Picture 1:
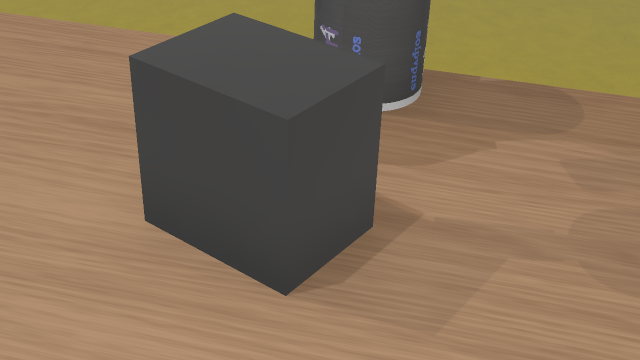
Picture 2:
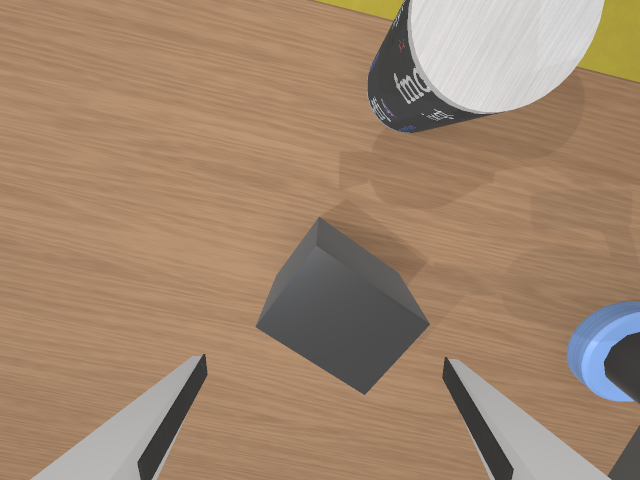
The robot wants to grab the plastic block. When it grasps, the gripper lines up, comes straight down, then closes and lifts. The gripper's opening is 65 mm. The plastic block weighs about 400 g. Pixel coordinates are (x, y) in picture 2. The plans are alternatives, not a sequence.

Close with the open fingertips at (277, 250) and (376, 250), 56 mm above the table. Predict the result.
It slips out as the fingers close.

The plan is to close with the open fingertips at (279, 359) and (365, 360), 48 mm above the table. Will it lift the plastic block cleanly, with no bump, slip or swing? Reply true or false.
false

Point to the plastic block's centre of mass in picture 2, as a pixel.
(339, 295)
